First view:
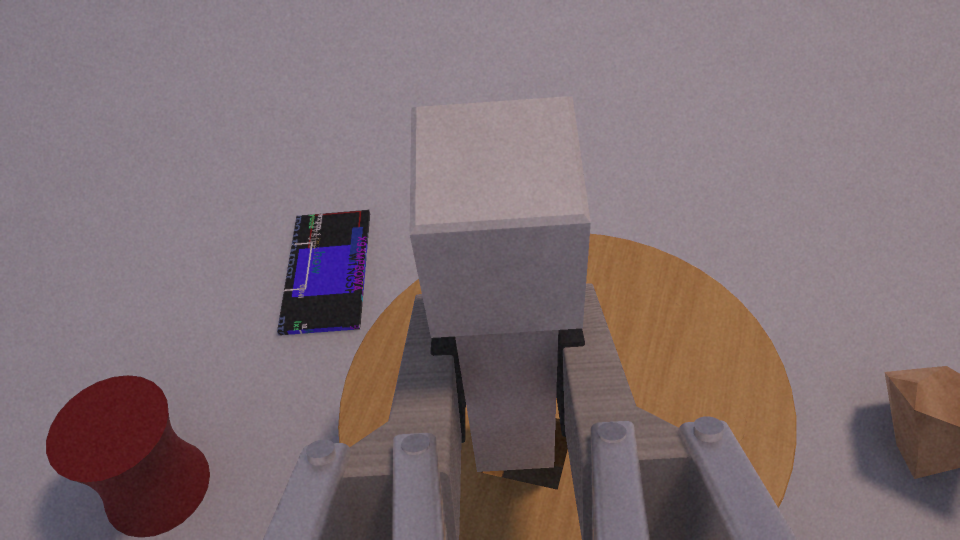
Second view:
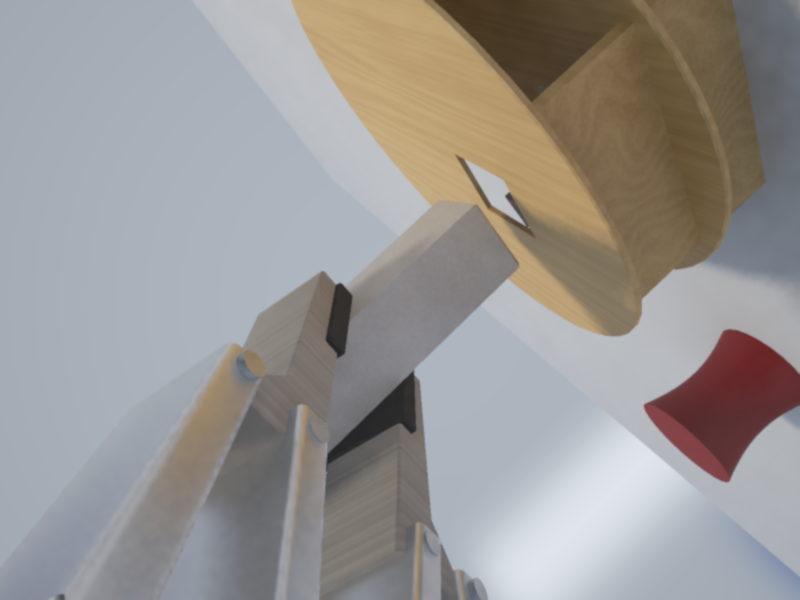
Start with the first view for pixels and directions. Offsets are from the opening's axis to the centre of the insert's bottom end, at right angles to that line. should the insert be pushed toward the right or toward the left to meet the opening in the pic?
toward the right
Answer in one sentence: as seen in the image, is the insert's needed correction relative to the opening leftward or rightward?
Its needed correction is rightward.
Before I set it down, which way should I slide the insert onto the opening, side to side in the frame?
Right
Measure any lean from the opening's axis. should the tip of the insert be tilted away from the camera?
no
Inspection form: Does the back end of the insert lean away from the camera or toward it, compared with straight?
The back end leans 6° toward the camera.
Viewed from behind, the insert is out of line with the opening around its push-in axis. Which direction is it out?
Counterclockwise
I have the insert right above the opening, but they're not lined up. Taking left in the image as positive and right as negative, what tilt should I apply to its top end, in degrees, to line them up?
2°
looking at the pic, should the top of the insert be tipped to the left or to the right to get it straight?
left
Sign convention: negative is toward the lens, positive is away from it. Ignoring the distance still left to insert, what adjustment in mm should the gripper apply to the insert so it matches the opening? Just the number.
0.9
